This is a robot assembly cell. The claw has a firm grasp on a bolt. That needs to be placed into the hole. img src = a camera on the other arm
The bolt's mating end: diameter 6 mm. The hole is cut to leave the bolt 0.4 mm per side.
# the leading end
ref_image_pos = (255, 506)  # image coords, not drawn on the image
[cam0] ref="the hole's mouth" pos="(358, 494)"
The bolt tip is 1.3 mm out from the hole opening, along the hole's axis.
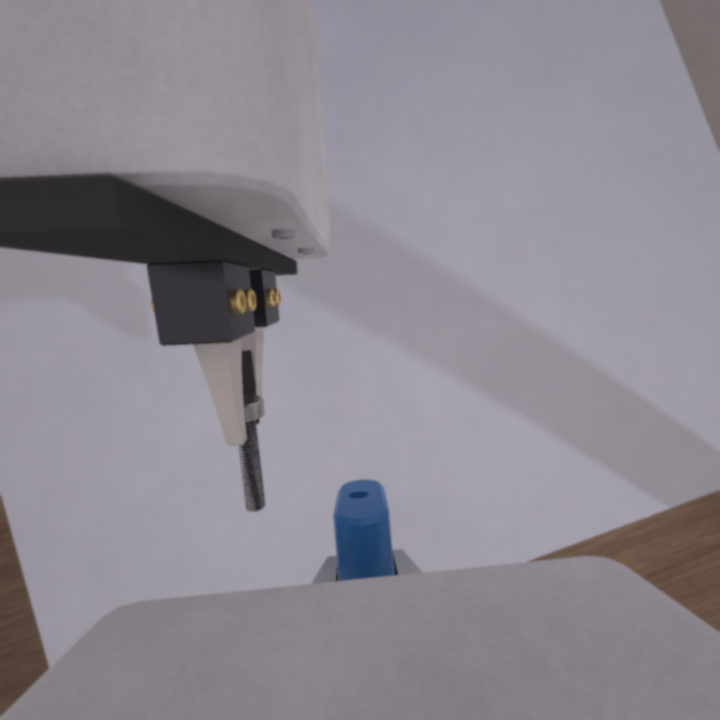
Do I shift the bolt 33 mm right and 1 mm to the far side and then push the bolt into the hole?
No. Tilt the bolt's back end 15° to the far side, pivoting on its leading end. Then make that move, and guide it straight in.
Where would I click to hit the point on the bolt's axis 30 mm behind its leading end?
(245, 415)
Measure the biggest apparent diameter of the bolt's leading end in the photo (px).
20 px
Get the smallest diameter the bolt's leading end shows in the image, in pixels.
11 px
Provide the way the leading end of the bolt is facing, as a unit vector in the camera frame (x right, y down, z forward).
[0.04, 0.98, 0.21]
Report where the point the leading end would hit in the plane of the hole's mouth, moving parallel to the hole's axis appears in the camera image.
(256, 510)
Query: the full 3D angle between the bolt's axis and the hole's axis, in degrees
15°
